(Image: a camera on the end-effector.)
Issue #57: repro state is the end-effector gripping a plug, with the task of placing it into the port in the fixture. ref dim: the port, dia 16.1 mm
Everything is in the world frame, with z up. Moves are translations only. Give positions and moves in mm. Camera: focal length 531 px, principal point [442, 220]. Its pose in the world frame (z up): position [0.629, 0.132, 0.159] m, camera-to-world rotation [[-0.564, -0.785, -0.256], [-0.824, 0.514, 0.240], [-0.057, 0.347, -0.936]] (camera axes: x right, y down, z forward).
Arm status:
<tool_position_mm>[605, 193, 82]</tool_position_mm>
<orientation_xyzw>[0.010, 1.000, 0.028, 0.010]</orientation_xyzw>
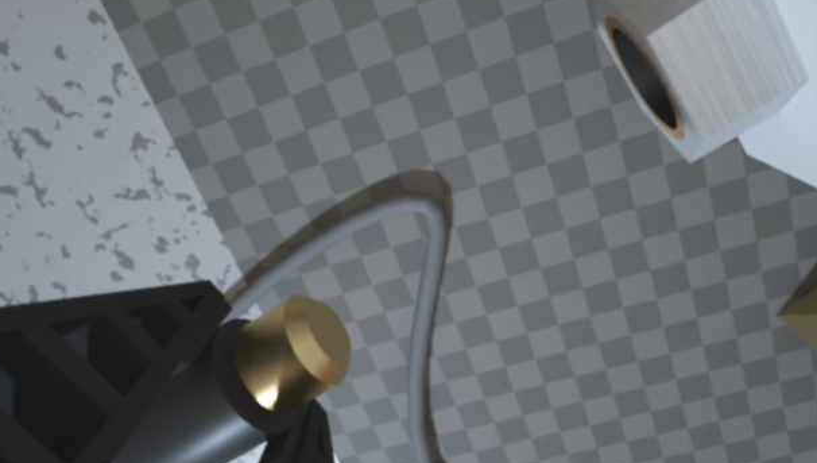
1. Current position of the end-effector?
[605, 193, 82]
